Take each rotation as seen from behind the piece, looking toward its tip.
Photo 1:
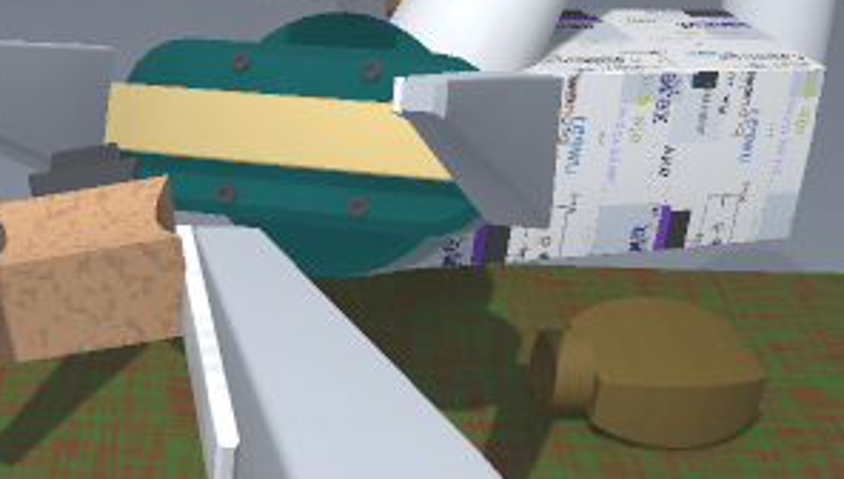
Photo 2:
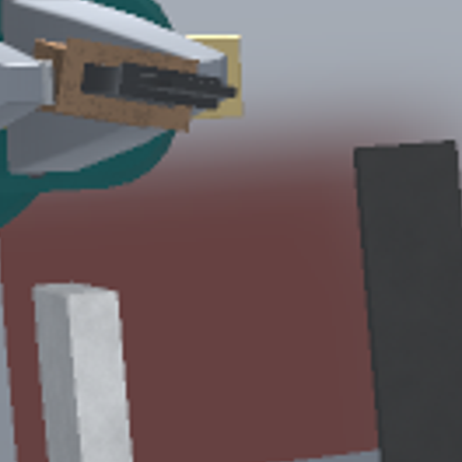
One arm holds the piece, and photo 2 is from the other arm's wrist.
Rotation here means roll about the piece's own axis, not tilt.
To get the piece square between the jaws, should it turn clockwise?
Yes
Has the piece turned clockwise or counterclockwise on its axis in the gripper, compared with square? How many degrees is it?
Counterclockwise, 11.2 deg
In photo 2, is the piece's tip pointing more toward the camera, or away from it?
Toward
